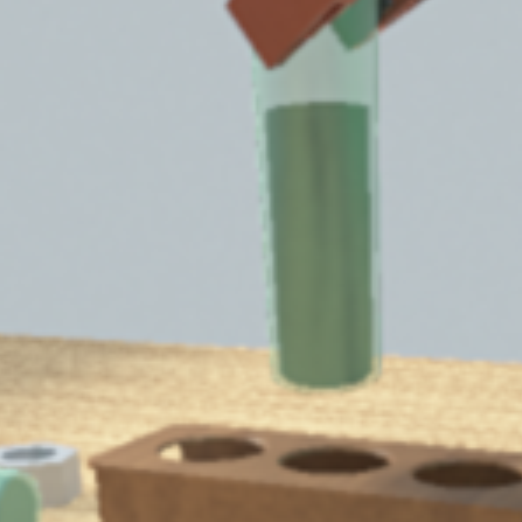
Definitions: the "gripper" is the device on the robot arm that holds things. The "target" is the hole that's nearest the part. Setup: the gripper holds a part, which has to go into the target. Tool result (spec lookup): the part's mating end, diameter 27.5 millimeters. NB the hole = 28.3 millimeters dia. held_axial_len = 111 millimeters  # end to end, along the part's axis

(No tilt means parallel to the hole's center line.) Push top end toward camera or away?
away
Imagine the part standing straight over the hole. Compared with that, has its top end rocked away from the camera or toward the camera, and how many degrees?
Toward the camera, 8 degrees.
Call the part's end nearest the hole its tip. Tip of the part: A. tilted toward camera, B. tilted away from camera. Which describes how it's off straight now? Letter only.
B
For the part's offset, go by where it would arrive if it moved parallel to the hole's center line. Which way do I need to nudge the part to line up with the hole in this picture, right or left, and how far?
Right, 2 mm
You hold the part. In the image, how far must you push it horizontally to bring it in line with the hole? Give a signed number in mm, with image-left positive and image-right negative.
-2 mm
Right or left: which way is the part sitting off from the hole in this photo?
left
